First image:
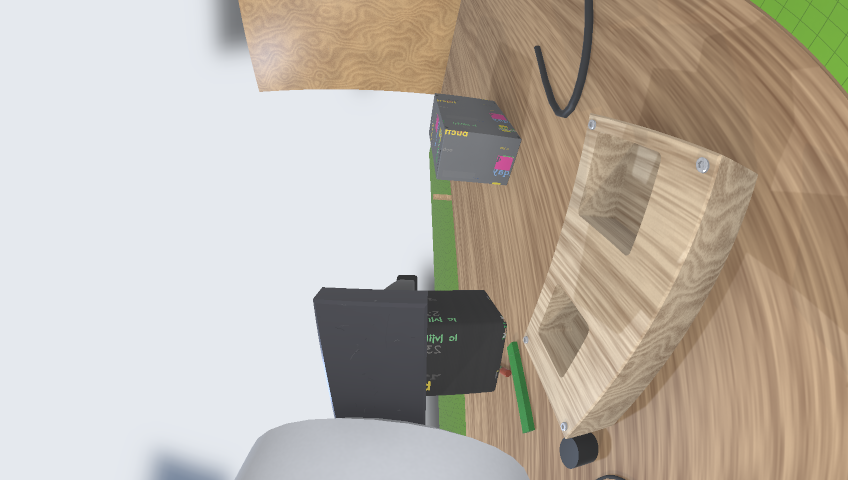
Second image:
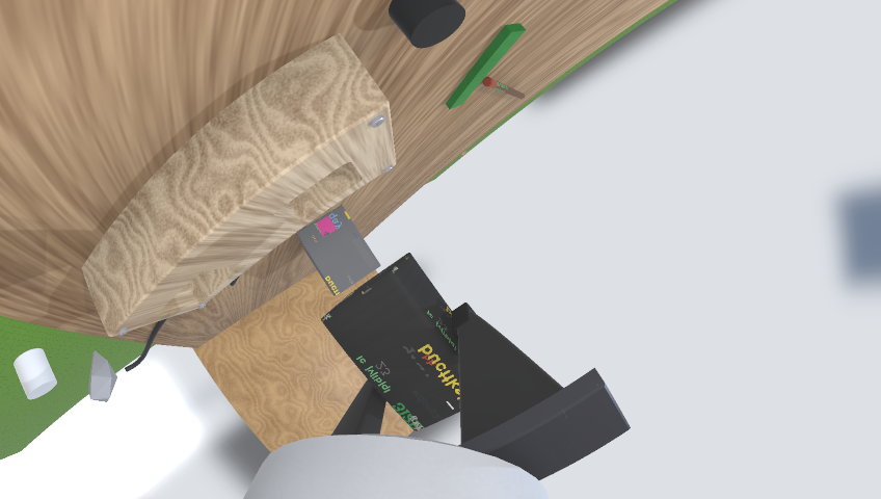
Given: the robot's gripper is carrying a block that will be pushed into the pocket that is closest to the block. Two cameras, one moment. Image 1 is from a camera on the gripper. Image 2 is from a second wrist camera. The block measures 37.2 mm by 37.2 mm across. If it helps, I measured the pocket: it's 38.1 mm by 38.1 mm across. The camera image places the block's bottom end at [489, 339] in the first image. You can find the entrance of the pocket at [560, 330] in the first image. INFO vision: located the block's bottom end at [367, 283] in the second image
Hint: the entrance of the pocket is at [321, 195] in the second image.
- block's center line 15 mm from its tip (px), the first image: [458, 340]
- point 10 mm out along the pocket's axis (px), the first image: [544, 332]
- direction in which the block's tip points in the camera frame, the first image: [1.00, 0.02, 0.10]
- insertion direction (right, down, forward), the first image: [0.99, 0.04, 0.13]
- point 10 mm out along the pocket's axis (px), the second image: [332, 214]
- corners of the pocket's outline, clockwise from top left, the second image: [270, 216], [350, 160], [363, 179], [300, 222]
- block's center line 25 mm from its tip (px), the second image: [402, 331]
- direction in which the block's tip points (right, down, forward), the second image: [-0.57, -0.82, -0.09]
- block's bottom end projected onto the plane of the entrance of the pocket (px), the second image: [312, 197]
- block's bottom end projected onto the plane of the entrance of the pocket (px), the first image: [566, 333]

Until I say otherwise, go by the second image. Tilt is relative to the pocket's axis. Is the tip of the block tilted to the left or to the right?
The tip is tilted to the left.

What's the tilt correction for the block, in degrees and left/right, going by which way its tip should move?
2° right

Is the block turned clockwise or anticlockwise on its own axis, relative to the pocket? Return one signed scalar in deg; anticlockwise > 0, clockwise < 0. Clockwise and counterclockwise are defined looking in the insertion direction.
14

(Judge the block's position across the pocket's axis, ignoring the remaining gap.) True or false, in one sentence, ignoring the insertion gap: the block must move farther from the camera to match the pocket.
True, it must move farther from the camera.

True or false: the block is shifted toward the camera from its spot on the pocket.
True

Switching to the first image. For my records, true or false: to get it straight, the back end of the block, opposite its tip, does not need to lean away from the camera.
True

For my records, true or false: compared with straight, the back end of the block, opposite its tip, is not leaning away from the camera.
False
